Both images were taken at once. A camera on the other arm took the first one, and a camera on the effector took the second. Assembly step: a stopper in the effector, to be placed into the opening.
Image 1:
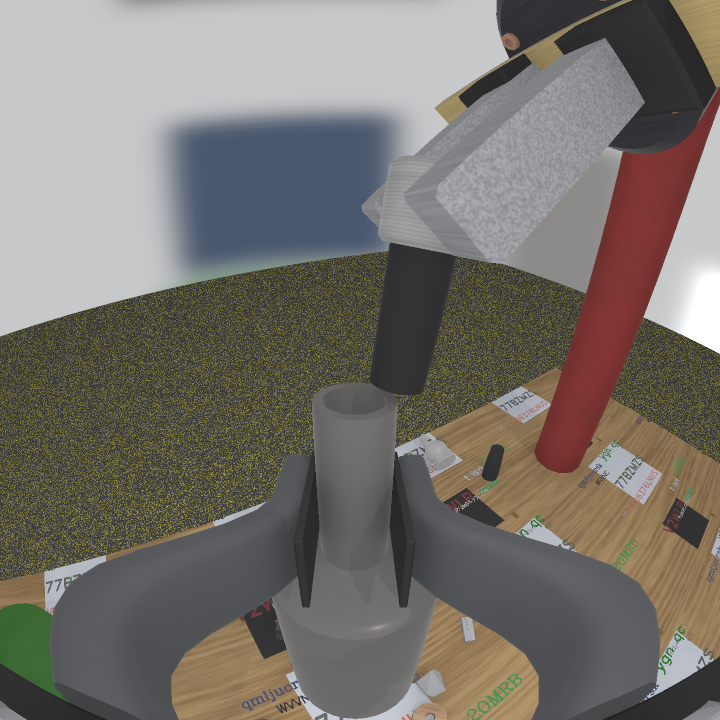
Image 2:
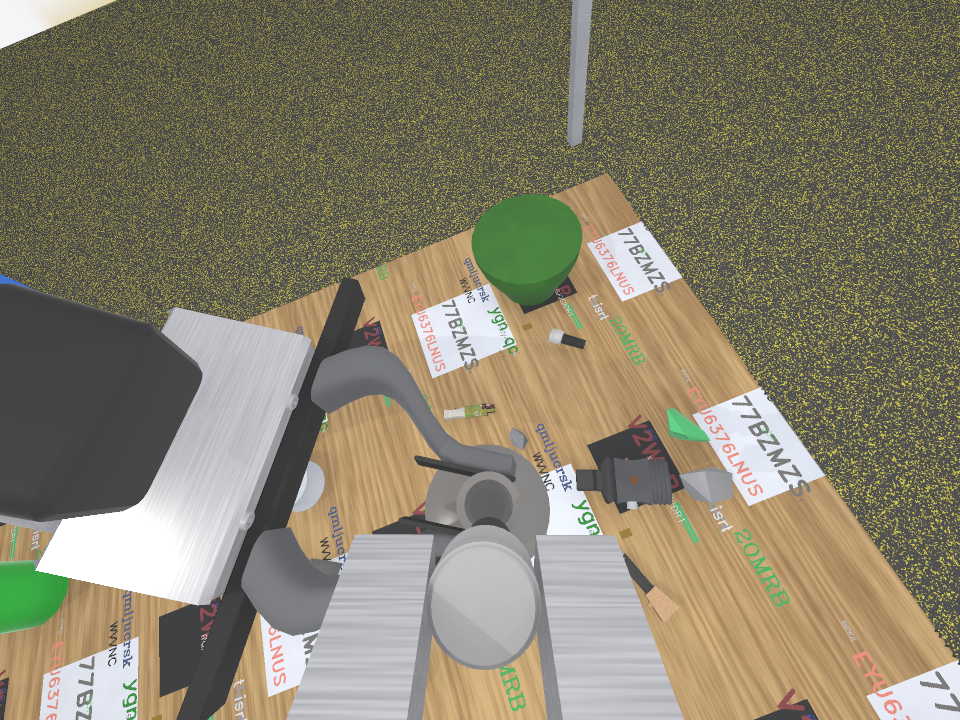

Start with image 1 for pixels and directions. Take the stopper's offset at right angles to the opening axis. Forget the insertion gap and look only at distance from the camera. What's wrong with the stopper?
Too far from the camera.
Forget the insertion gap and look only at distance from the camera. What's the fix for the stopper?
Move it toward the camera.
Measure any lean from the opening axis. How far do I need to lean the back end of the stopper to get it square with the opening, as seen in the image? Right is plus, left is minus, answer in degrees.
-8.5°
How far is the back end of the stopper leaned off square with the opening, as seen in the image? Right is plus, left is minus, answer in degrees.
8.5°
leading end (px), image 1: (396, 382)
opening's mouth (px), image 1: (354, 399)
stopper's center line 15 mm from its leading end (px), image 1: (412, 307)
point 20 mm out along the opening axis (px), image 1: (355, 296)
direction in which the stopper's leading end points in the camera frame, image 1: [-0.16, 0.93, 0.34]
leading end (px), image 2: (489, 541)
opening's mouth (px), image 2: (488, 504)
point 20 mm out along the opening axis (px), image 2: (489, 502)
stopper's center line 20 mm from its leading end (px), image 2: (487, 564)
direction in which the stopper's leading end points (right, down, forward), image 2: [0.04, 0.22, 0.98]
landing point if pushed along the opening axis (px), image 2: (489, 540)
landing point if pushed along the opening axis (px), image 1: (396, 395)
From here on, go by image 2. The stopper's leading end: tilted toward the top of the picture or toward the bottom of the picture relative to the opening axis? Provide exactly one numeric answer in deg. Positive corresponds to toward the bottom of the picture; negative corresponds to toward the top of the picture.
-8.3
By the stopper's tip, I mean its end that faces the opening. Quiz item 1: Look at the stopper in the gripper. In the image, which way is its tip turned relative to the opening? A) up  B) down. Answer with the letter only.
A
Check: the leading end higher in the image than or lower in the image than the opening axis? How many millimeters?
8.4 mm lower
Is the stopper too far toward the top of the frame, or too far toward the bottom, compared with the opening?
Too far toward the bottom
